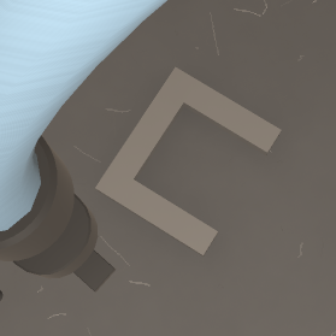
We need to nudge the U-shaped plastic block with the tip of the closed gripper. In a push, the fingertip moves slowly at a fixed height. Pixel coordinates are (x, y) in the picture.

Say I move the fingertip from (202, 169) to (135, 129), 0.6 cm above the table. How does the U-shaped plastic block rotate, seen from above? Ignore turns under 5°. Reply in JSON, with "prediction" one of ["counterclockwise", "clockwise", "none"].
{"prediction": "none"}
